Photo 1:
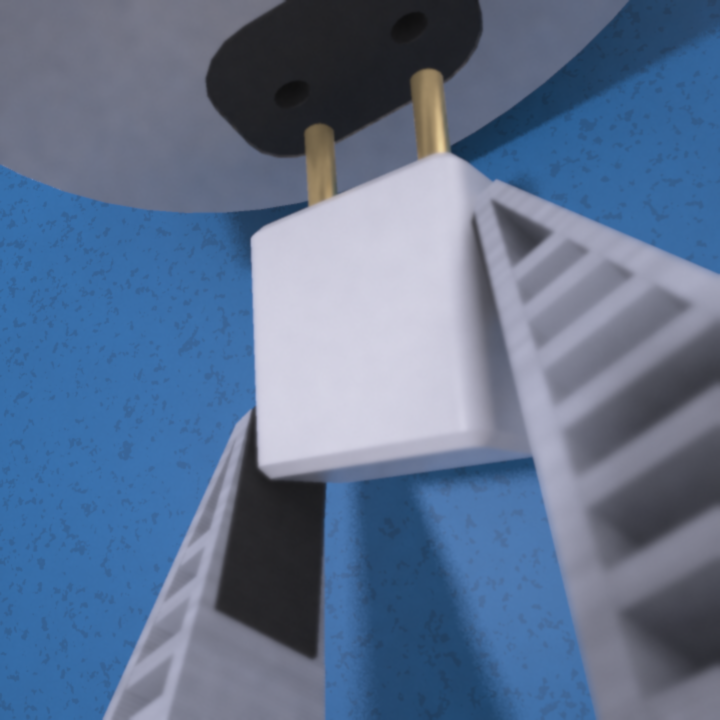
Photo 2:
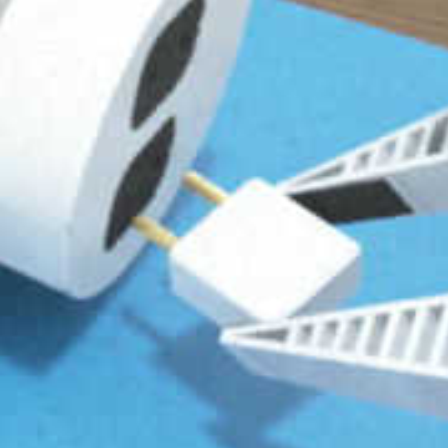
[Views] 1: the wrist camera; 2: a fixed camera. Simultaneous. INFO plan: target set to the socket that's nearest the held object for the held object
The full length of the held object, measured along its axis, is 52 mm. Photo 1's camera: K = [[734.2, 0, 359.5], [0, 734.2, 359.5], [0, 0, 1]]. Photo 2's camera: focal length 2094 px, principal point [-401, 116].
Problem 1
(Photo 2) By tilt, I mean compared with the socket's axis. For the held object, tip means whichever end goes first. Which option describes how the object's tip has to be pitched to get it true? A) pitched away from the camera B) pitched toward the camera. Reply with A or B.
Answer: B

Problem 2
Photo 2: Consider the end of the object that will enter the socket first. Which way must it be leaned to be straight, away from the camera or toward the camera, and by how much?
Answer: Toward the camera, 13.3°

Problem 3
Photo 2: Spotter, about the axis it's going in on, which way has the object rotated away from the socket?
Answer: Counterclockwise

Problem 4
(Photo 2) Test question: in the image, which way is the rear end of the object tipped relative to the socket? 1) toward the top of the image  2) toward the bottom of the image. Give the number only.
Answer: 2

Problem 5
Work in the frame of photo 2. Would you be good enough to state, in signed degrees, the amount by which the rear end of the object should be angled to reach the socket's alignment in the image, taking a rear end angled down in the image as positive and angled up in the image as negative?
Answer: -10.2°

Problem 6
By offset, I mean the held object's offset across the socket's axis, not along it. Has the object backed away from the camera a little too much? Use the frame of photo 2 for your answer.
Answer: Yes

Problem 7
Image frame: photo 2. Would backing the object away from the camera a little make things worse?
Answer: Yes

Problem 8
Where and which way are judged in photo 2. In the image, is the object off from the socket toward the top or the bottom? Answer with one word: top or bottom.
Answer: bottom

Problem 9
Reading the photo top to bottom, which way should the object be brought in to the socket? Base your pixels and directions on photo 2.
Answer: Toward the top
